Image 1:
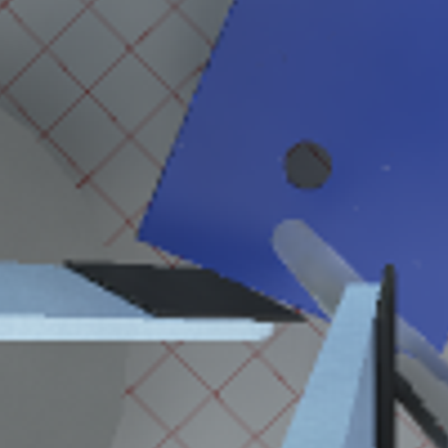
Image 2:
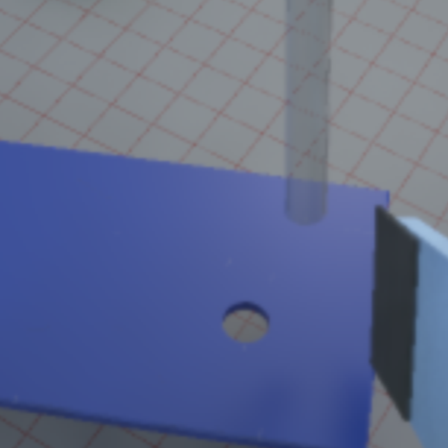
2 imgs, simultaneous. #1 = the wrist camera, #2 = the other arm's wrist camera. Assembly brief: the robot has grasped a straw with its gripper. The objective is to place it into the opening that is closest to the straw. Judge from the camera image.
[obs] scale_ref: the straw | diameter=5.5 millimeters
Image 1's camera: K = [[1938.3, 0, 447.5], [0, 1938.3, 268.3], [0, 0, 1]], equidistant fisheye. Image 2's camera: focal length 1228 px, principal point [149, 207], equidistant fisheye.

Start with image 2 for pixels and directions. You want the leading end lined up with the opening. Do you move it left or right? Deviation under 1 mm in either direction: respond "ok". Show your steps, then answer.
Leading end at [305, 211], opening at [246, 322]
Gap along the axis ≈ 25.1 mm
Pushed straight in, it lands at [290, 313]
Its miss has a component of 42.9 px right
Scale that way ≈ 6.79 px/mm
Offset = 42.9 / 6.79 = 6.3 mm
So: Left

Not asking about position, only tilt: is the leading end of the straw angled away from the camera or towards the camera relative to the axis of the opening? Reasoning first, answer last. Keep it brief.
If it were straight, the straw would be seen about 37° from end-on
It's seen about 48° from end-on
Its rear end leans 48 - 37 = 11° away from the camera, so its leading end points towards the camera
So: Towards

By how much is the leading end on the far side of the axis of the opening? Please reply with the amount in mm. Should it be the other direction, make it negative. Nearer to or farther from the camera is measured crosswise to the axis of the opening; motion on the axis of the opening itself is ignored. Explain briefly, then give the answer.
Leading end at [305, 211], opening at [246, 322]
Gap along the axis ≈ 25.1 mm
Pushed straight in, it lands at [290, 313]
Its miss has a component of 14.1 px away from the camera
Scale that way ≈ 5.75 px/mm
Offset = 14.1 / 5.75 = 2.5 mm
So: 2.5
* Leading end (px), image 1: [292, 240]
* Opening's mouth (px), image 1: [307, 165]
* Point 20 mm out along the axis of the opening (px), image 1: [296, 183]
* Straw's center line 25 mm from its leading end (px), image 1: [320, 270]
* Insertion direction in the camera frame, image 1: [0.00, -0.17, 0.99]
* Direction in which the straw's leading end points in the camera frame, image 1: [-0.21, -0.15, 0.97]
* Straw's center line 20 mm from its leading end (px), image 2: [307, 87]
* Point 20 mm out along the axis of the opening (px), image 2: [253, 242]
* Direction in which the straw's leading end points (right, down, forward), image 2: [0.07, 0.75, 0.66]
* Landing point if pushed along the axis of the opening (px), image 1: [306, 213]

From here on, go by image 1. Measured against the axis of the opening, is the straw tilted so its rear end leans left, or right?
Right

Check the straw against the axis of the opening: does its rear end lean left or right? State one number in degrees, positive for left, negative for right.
-12
